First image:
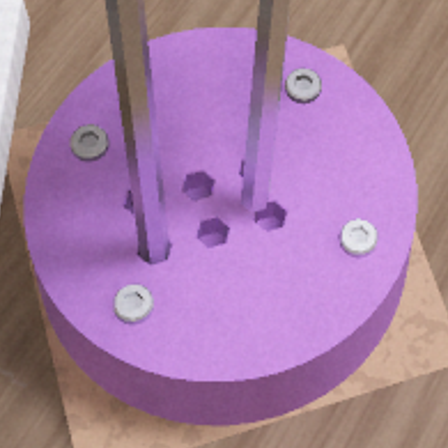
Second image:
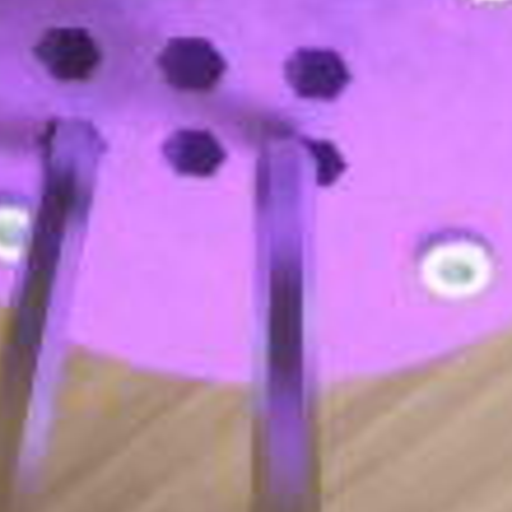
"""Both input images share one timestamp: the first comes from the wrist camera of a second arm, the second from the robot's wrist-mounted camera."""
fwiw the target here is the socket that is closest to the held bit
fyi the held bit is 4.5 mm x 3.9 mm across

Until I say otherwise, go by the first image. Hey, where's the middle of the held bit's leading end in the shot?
x=254, y=201
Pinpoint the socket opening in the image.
x=270, y=215
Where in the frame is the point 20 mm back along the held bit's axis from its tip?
x=262, y=123
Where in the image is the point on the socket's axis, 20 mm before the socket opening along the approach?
x=270, y=153
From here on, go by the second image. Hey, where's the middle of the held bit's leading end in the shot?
x=285, y=160
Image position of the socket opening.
x=312, y=164
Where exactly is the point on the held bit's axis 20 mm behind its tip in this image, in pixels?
x=285, y=338
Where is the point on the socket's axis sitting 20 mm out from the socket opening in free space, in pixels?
x=287, y=358
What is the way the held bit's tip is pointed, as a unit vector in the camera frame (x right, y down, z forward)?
[0.00, -0.78, 0.63]
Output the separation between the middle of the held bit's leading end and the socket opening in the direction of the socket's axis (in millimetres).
2
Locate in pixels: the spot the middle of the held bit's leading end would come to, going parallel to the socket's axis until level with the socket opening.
x=287, y=141
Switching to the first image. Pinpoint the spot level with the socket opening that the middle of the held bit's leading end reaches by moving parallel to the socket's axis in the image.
x=254, y=207
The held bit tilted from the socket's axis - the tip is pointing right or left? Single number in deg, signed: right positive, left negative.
-3.4
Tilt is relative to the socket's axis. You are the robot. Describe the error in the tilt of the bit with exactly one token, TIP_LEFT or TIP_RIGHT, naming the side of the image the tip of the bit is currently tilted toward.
TIP_LEFT
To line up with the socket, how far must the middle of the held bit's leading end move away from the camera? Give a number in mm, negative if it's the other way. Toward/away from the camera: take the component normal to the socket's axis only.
-1
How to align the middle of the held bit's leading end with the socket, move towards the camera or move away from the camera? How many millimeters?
1 mm towards
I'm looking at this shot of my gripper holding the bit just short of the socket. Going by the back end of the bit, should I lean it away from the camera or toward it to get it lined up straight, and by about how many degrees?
Toward the camera, 6.6°
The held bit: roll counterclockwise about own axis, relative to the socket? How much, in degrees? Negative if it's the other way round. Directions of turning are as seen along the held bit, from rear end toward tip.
+1.5
